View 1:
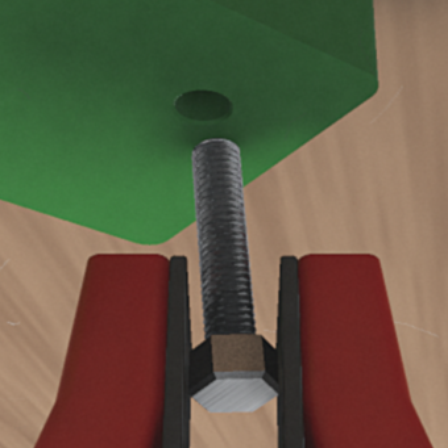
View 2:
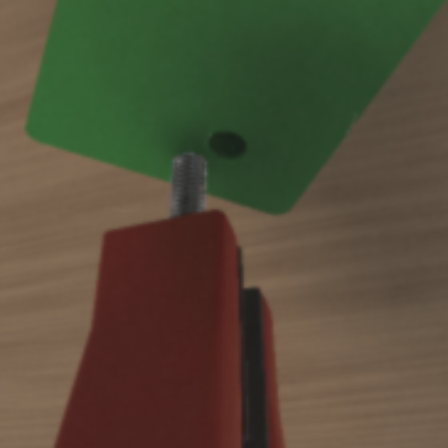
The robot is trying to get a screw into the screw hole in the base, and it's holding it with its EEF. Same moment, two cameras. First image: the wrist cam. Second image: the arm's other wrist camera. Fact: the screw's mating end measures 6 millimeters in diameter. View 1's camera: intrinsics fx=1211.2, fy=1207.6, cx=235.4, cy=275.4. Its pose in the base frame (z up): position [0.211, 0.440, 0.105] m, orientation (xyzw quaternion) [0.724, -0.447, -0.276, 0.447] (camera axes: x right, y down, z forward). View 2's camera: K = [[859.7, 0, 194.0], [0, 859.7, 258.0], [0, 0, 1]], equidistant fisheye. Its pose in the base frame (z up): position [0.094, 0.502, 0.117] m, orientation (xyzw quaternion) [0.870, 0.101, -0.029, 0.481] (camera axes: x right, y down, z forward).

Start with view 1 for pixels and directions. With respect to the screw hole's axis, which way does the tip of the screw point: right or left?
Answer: left
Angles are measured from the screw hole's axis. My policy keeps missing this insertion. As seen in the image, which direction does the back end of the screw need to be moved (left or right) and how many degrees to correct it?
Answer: Left, 4 degrees
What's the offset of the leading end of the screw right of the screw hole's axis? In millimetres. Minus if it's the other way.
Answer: 2
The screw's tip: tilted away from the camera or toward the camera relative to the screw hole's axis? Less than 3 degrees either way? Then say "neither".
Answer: away
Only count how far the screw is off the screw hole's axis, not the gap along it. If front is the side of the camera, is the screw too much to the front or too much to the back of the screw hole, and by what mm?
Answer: Too much to the back, 7 mm.
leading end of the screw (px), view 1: (215,151)
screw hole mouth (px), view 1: (202,107)
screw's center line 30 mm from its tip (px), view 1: (233,369)
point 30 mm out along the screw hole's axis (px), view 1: (199,340)
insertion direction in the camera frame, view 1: [0.00, -0.89, 0.45]
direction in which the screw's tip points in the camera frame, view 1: [-0.07, -0.85, 0.52]
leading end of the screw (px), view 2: (189,162)
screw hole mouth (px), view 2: (226,145)
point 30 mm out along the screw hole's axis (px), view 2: (201,298)
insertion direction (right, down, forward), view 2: [0.15, -0.83, 0.53]
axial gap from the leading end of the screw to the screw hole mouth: 2 mm
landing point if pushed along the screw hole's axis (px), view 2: (191,154)
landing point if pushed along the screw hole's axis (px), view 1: (215,139)
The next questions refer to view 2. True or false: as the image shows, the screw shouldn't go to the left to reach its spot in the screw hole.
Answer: True
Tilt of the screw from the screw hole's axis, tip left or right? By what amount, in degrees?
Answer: left, 6 degrees
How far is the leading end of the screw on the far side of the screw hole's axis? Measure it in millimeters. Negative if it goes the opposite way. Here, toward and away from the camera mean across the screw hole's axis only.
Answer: 4
